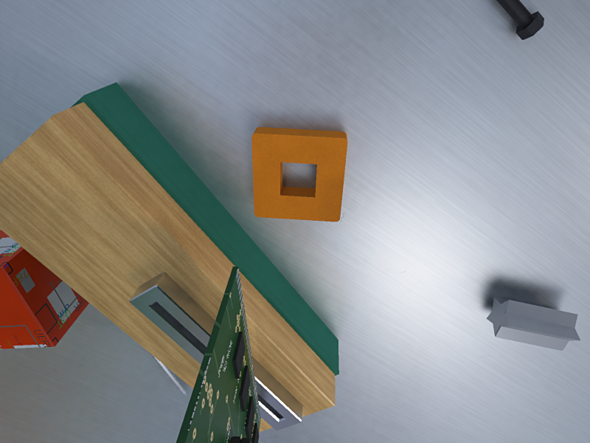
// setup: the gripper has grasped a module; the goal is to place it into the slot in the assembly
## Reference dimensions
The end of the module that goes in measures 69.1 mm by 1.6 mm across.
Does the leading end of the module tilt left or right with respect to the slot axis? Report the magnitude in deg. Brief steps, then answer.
Leading end at (248, 351)
20 mm back along its center line: (238, 405)
If it were straight, that would be at (236, 407)
The difference has a component of 1.7 px right
At about 3.49 px/mm, that's 1.7 / 3.49 = 0.5 mm
Its back end leans asin(0.5 / 20) = 1° that way, so its leading end points left
Answer: left, 1°
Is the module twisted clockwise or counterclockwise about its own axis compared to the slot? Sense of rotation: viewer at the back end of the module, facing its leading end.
clockwise
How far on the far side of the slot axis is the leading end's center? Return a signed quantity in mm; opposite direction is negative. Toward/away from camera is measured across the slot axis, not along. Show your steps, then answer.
Leading end at (248, 351), slot at (224, 368)
Gap along the axis ≈ 2.1 mm
Pushed straight in, it lands at (250, 346)
Its miss has a component of 26.8 px toward the camera
Scale that way ≈ 1.93 px/mm
Offset = 26.8 / 1.93 = 13.9 mm
Answer: -13.9
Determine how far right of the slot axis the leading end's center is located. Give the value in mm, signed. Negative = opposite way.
+6.8
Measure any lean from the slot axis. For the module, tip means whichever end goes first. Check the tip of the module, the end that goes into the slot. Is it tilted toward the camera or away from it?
Away from it
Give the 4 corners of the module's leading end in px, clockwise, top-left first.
(233, 270), (239, 269), (260, 415), (256, 415)
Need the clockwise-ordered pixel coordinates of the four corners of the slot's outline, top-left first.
(152, 307), (157, 304), (282, 418), (278, 420)
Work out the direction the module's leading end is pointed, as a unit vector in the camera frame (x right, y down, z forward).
[0.03, -0.48, 0.88]
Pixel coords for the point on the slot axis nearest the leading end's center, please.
(222, 373)
